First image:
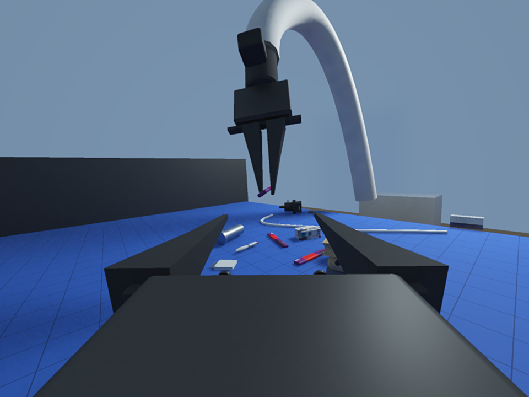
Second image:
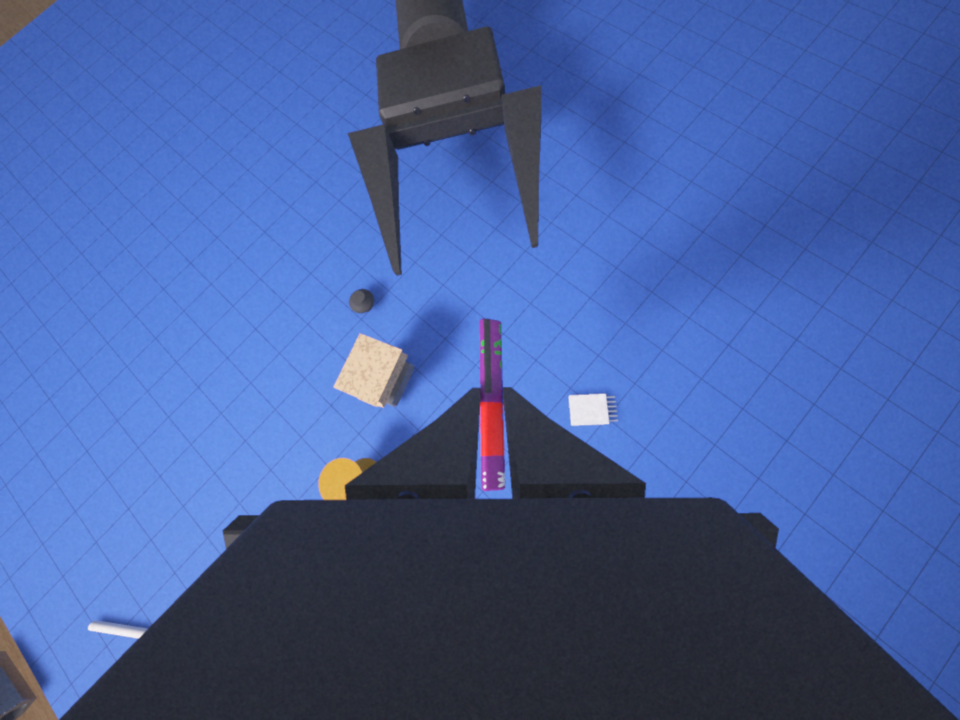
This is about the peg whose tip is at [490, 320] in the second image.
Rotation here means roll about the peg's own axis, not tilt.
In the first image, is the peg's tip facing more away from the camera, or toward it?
Toward
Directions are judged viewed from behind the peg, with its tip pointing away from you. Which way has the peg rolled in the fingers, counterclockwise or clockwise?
Clockwise
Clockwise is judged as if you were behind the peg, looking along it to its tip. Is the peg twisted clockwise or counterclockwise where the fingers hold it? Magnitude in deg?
Clockwise, 28.5 degrees
